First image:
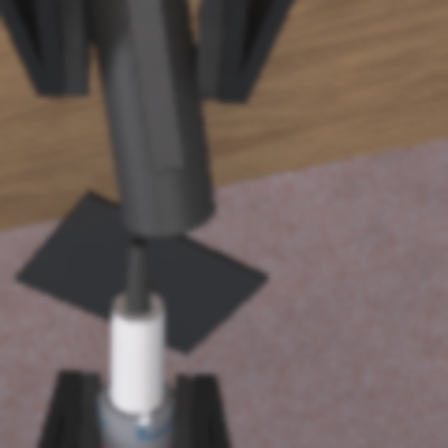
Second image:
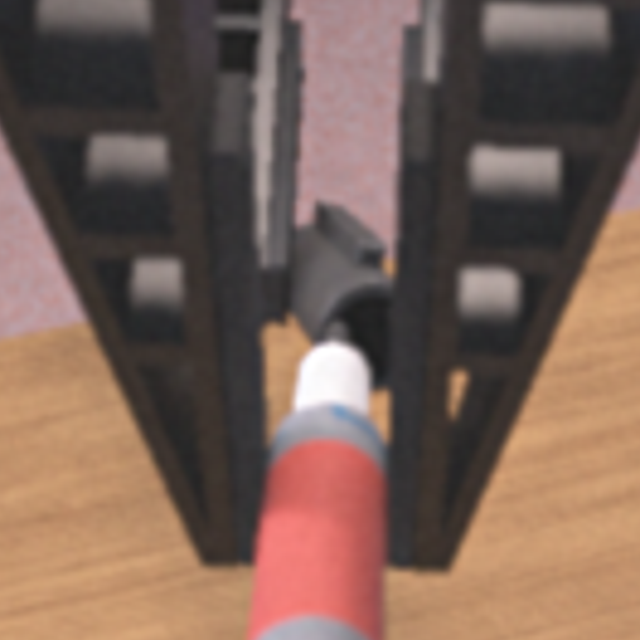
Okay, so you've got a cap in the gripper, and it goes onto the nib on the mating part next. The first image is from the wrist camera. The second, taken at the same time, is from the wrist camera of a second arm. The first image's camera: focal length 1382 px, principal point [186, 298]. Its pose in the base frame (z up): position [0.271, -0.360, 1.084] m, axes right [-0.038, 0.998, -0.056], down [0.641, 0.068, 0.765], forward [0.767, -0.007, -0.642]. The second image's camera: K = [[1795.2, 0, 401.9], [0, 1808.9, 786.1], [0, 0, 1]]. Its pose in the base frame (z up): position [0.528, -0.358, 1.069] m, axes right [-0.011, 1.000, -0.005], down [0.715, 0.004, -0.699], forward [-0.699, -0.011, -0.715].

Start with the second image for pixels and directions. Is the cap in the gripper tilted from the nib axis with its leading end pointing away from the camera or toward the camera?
toward
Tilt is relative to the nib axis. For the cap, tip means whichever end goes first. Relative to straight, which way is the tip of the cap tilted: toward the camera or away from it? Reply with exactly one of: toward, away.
toward
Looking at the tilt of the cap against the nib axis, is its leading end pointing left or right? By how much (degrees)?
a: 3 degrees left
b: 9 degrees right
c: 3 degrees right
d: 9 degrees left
b
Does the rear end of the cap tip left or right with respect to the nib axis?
left
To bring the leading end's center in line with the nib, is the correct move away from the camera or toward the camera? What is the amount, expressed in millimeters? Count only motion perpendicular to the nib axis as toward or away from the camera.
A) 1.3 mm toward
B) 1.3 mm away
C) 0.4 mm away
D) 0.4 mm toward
A
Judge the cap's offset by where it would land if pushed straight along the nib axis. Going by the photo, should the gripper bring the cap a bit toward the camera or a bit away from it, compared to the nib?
A bit toward the camera, 1.3 mm.
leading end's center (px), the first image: [170, 216]
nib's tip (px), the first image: [139, 242]
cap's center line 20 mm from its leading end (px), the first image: [144, 43]
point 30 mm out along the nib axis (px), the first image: [142, 0]
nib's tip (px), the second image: [337, 333]
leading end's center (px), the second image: [373, 338]
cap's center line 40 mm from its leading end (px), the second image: [317, 271]
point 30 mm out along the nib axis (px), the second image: [345, 219]
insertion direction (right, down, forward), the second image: [0.00, 0.60, -0.80]
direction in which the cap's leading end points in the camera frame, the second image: [0.17, 0.41, -0.90]
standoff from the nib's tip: 2.6 mm
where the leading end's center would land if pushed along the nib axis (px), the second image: [373, 349]
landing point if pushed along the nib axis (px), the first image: [169, 235]
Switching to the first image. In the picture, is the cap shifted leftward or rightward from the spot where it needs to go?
It's shifted rightward.
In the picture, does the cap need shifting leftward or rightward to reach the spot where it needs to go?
It needs shifting leftward.
